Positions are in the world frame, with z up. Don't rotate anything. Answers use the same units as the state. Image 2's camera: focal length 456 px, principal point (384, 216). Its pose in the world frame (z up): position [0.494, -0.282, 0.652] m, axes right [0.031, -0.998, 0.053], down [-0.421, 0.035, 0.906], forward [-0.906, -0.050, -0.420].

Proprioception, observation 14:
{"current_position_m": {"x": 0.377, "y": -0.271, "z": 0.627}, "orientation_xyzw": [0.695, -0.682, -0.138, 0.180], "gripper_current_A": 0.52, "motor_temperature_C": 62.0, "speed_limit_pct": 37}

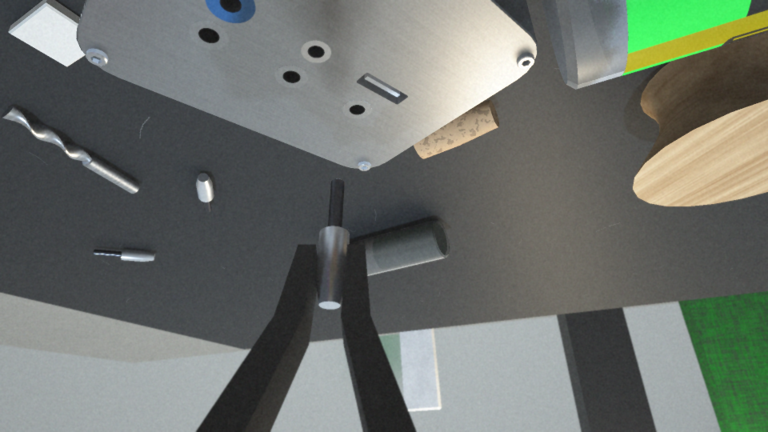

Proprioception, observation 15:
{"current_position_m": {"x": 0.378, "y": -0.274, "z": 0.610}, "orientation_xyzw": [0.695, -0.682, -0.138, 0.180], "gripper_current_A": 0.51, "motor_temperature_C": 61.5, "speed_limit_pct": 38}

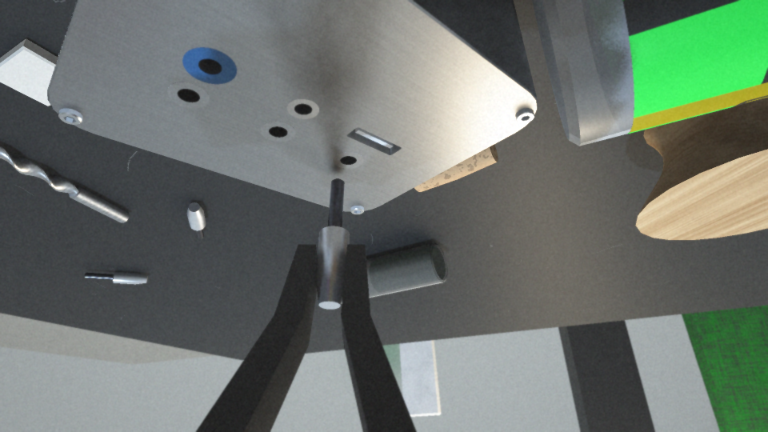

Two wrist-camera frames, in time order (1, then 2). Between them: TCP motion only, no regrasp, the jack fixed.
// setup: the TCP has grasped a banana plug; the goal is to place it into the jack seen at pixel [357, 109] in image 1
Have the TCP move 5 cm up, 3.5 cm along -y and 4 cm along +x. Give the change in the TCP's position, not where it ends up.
{"x": 0.040, "y": -0.035, "z": 0.050}

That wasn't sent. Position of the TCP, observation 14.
{"x": 0.377, "y": -0.271, "z": 0.627}
